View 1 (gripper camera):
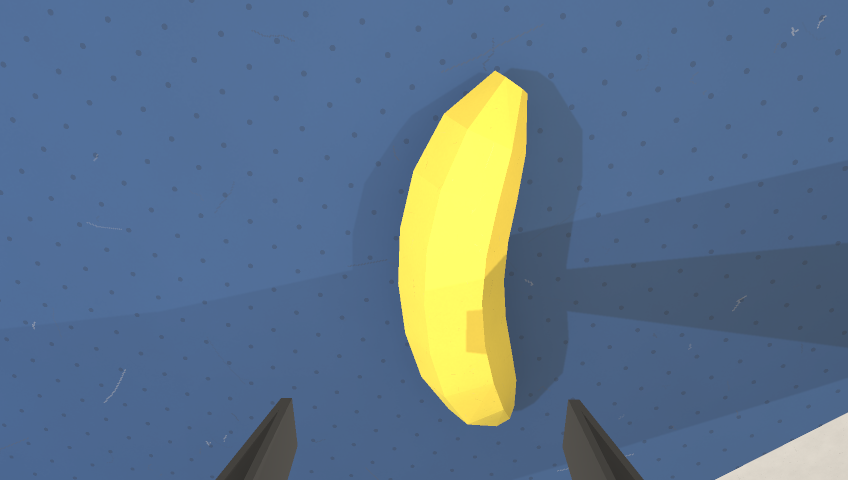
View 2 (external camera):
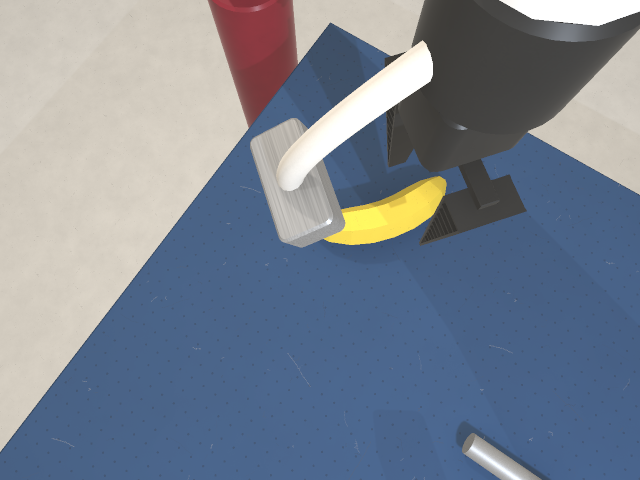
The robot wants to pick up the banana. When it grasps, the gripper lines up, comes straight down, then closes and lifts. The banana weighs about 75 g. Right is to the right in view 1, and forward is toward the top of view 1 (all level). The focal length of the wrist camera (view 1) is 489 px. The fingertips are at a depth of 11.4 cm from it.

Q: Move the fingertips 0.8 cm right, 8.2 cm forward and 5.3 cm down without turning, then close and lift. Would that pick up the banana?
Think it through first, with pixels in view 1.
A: Open fingertips: (346, 47) and (575, 46)
Their height above the table: 1.9 cm
Way in: clear.
Between the pads: nothing. They close 1.0 cm to the side of it.
Answer: No.
